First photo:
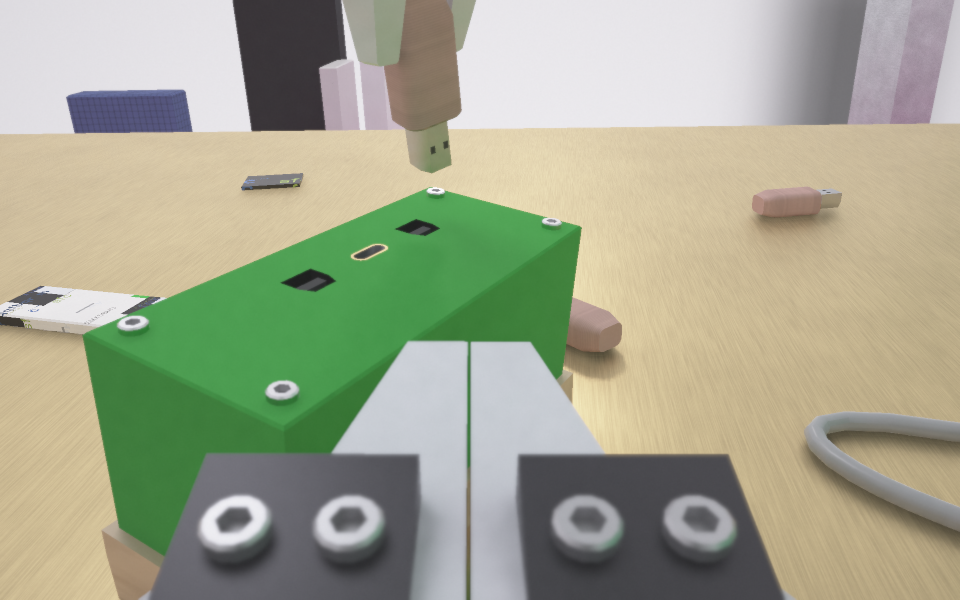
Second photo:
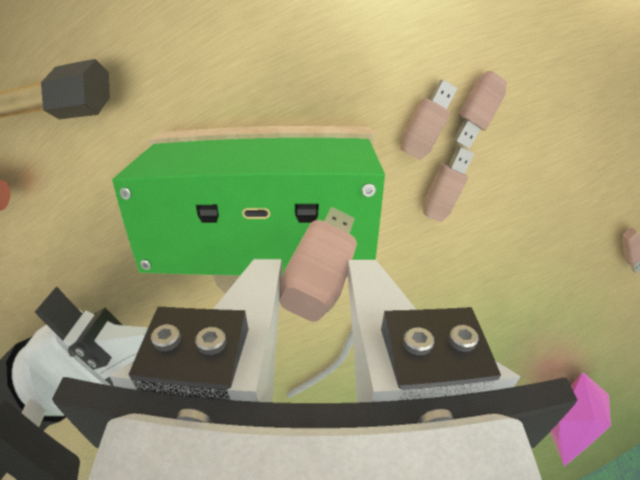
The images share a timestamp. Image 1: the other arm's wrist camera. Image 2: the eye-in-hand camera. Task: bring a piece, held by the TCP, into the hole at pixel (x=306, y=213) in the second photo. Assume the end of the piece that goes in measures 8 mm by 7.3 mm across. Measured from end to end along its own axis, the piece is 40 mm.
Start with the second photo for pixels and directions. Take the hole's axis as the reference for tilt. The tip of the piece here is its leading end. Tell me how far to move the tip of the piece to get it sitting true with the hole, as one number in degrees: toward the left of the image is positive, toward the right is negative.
15°
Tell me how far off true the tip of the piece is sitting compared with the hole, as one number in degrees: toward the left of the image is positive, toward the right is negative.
-15°
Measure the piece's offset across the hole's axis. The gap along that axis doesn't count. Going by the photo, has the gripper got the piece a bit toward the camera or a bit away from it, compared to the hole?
A bit toward the camera, 3.4 mm.
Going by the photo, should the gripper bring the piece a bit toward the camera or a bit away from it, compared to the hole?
A bit away from the camera, 3.4 mm.
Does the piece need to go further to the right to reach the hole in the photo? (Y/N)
N
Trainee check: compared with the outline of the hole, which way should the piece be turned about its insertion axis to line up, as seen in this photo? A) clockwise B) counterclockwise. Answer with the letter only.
B
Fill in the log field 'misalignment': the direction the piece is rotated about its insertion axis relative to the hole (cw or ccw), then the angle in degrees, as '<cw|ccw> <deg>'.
cw 22
